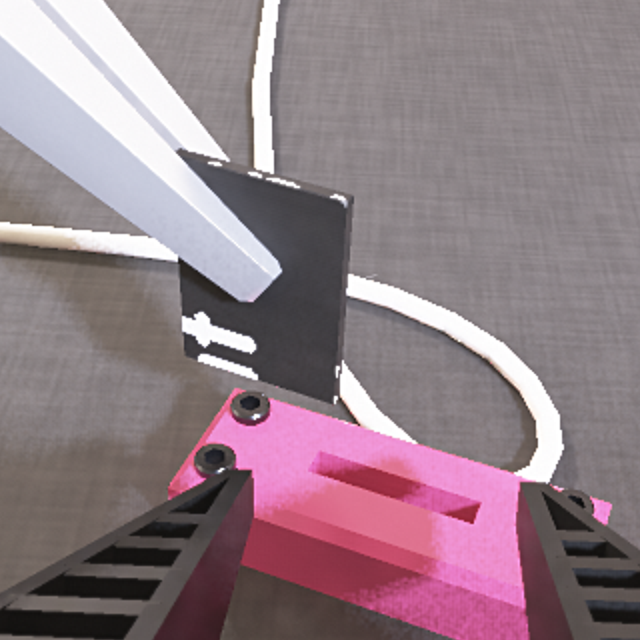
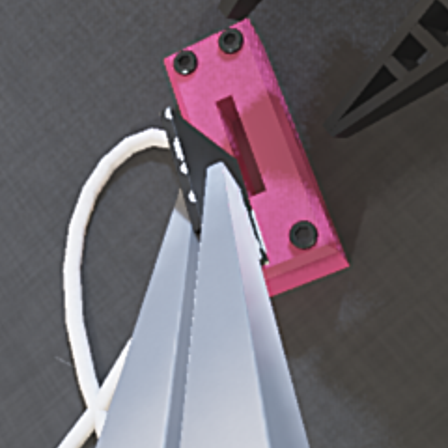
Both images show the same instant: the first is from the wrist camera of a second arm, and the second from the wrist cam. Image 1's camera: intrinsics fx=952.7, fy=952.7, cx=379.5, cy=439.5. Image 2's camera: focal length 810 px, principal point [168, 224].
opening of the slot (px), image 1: [393, 486]
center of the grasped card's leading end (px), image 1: [261, 377]
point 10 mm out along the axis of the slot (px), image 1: [398, 442]
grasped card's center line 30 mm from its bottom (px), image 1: [260, 188]
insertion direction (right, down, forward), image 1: [-0.05, 0.67, 0.74]
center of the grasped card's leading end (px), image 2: [248, 211]
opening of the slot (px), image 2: [240, 145]
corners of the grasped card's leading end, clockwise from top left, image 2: [228, 163], [237, 159], [270, 263], [260, 267]
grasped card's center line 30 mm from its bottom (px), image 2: [185, 170]
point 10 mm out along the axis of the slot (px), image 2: [227, 128]
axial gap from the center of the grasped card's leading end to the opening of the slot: 13.8 mm
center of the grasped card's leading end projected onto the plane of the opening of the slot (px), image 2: [265, 229]
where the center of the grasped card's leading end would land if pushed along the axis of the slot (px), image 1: [265, 440]
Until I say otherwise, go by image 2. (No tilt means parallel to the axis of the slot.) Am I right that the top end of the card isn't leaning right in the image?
Yes
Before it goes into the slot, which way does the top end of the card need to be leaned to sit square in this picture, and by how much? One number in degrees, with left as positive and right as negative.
-6°
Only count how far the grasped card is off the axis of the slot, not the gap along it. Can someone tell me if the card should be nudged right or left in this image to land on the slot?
It should be nudged left.
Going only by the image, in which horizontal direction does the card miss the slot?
Rightward
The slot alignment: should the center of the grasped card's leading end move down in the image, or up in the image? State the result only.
up
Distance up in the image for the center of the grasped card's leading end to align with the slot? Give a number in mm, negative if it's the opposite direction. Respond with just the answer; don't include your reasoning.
21.1
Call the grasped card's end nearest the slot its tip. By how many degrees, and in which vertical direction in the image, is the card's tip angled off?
2° up
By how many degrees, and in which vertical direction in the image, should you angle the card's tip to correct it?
2° down
